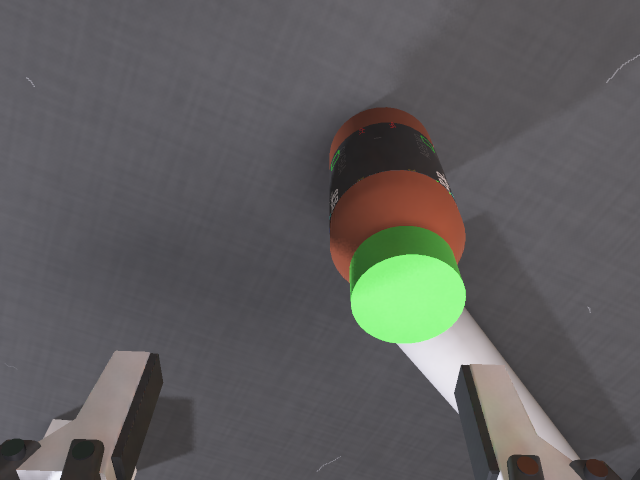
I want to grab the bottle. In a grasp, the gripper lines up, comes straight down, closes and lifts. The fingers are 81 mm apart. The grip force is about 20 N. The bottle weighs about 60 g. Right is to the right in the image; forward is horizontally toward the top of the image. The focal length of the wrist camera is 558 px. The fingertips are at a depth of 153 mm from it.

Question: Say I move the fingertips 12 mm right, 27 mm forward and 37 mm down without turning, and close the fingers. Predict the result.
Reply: It's held firmly, and lifts cleanly.

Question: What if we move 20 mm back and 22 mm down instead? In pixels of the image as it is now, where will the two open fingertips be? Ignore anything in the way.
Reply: (186, 362) and (434, 371)

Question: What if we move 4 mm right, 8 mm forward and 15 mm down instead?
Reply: (184, 309) and (463, 320)

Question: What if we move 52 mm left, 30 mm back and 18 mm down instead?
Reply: (32, 391) and (277, 400)

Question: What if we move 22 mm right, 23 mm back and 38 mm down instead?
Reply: (259, 335) and (489, 344)

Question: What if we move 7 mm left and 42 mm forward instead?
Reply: (104, 237) and (451, 251)

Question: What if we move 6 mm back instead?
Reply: (164, 381) and (454, 392)

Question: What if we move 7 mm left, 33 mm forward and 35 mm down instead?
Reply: (150, 200) and (425, 210)
